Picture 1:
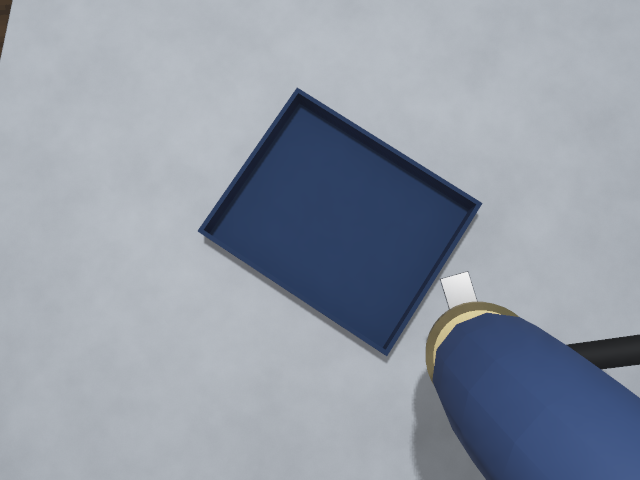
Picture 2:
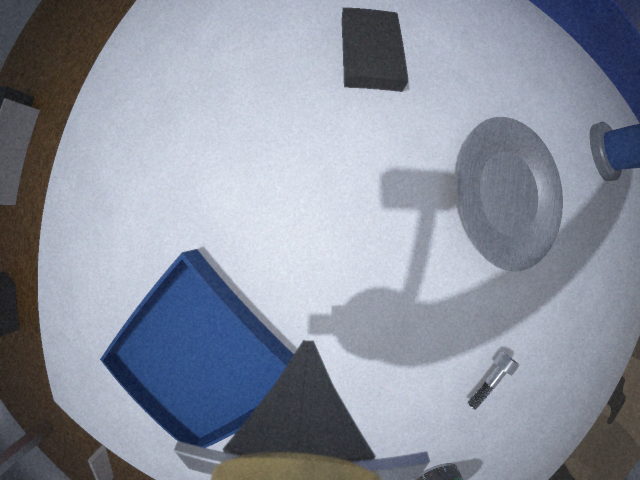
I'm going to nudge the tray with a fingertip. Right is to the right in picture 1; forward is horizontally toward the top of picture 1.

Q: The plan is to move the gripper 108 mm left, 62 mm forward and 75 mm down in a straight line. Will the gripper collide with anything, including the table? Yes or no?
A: Yes
